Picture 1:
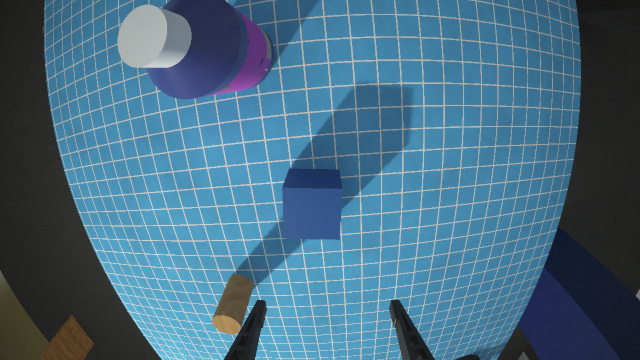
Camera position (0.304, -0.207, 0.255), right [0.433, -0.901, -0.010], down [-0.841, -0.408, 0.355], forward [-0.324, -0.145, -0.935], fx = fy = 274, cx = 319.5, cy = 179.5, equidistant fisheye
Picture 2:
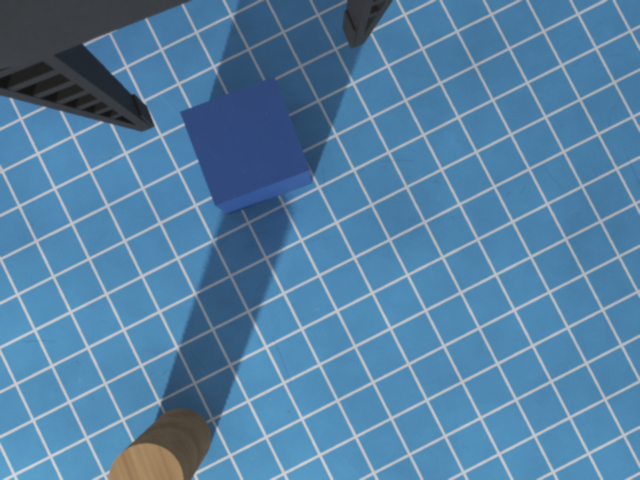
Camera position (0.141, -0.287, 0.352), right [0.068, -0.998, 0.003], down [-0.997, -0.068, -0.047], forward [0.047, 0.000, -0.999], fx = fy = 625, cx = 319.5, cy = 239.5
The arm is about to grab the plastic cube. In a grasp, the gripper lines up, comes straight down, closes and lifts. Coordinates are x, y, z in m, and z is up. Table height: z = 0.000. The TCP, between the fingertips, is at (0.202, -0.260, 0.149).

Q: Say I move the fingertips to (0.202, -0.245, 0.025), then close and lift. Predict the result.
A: It's held firmly, and lifts cleanly.

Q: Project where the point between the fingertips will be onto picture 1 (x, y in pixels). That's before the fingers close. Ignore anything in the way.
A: (311, 201)
